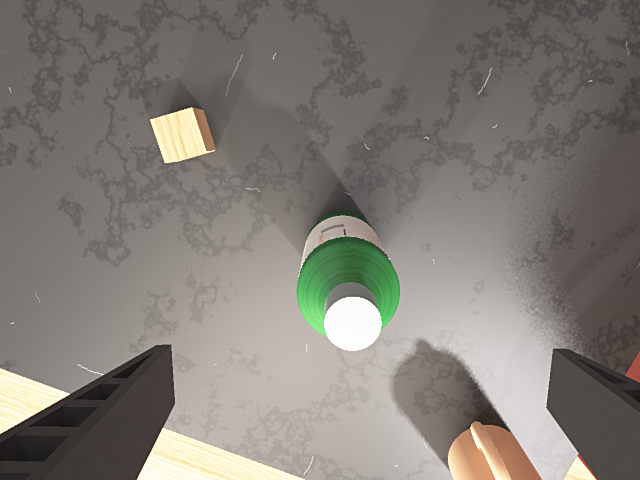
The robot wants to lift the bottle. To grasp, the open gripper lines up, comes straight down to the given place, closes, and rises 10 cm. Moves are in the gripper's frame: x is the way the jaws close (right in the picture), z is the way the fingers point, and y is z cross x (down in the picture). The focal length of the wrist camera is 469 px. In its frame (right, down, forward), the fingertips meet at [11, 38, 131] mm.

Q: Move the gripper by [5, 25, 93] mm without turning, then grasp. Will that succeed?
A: No
